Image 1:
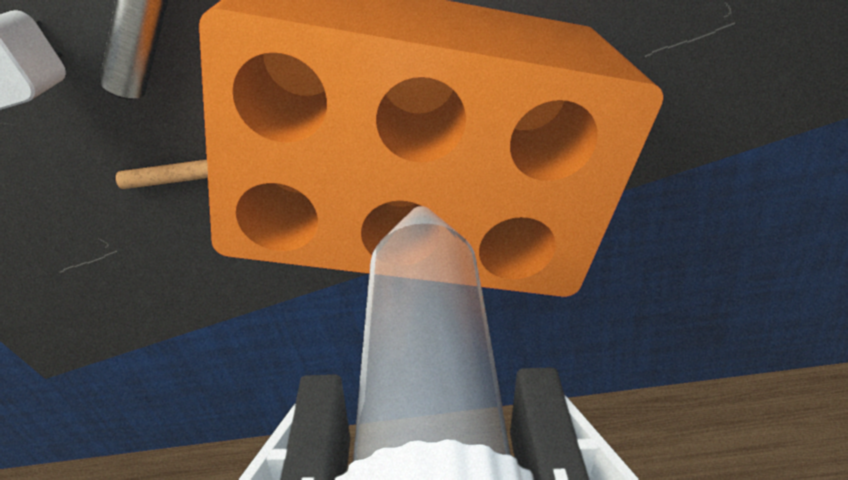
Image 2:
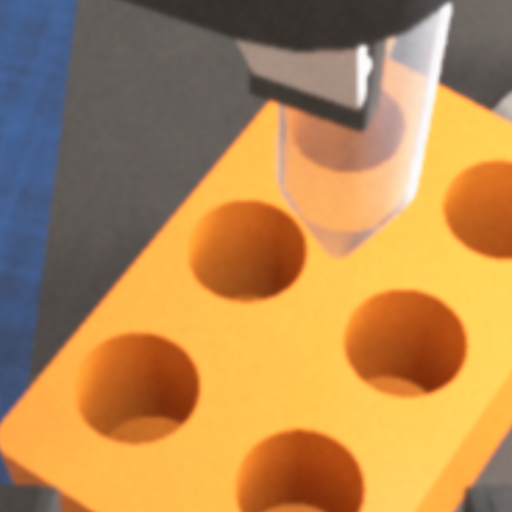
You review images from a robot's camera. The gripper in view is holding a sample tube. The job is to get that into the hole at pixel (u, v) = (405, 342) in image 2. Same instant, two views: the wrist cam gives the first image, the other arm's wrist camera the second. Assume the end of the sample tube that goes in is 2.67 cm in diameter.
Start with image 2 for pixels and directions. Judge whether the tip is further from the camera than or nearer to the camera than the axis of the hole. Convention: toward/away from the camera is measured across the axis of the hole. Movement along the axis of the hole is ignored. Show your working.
Image 2: tip at (338, 245), hole at (405, 342)
Image 1: tip at (421, 216), hole at (421, 121)
Let g be the gap along the axis, d the offset away from image 2's camera, and s the offset to the right in image 2
s ≈ -17.5 mm
In image 2 it looks 16.6 mm out along the axis: 0.51 g + 0.86 d + 0.05 s = 16.6
In image 1 it looks -1.4 mm across the axis (right is positive): -0.98 d - 0.2 s = -1.4
Solving: g = 25.8 mm, d = 5.0 mm
So: further
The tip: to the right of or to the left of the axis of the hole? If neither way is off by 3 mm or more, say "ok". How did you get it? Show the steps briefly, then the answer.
Tip at (338, 245), hole at (405, 342)
Gap along the axis ≈ 25.7 mm
Pushed straight in, it lands at (331, 311)
Its miss has a component of 78.3 px to the left
Scale that way ≈ 4.48 px/mm
Offset = 78.3 / 4.48 = 17.5 mm
So: left
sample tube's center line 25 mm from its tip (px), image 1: (423, 270)
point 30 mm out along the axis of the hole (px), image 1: (423, 166)
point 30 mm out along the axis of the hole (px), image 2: (422, 266)
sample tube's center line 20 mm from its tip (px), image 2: (345, 184)
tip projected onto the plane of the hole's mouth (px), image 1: (419, 173)
